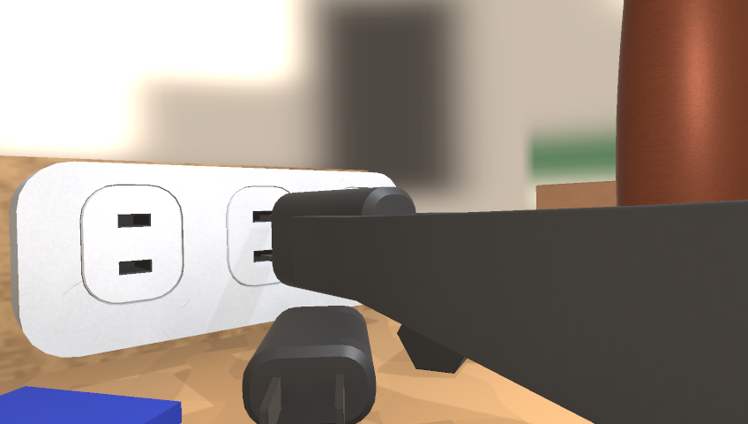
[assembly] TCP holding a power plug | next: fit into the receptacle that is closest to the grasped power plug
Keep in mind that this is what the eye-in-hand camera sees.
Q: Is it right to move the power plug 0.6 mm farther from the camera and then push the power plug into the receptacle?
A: No. That move goes the wrong way. Move the power plug 0.6 mm closer to the camera. Then guide it straight in.
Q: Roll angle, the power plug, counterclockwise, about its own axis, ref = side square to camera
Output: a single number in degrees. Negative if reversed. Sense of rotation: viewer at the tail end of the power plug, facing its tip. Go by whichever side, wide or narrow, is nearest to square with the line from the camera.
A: 7.1
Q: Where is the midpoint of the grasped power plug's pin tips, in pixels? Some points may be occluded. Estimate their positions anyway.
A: (268, 236)
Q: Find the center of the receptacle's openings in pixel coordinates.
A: (265, 236)
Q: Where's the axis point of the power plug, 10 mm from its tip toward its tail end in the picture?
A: (283, 238)
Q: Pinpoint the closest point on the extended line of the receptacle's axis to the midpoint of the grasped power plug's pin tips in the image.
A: (267, 236)
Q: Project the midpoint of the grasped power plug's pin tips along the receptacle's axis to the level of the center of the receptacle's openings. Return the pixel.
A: (266, 236)
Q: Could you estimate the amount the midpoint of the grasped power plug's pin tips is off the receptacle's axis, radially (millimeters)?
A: 0.6 mm
